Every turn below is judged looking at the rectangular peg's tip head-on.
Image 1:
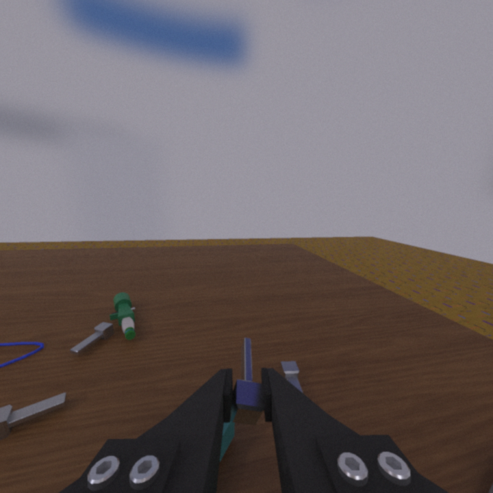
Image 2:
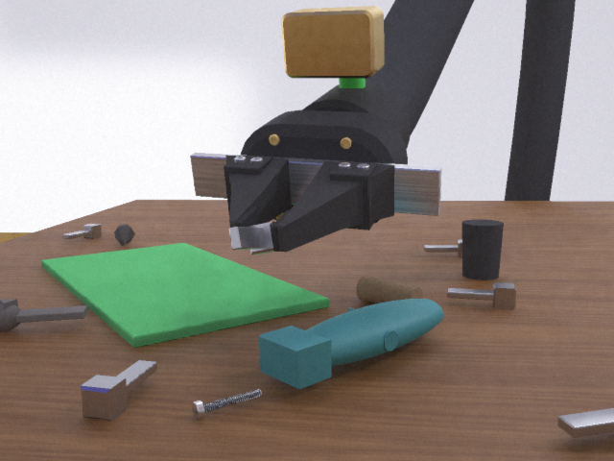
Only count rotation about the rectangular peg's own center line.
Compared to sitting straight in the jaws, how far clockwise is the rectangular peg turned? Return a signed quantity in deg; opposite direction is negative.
-16
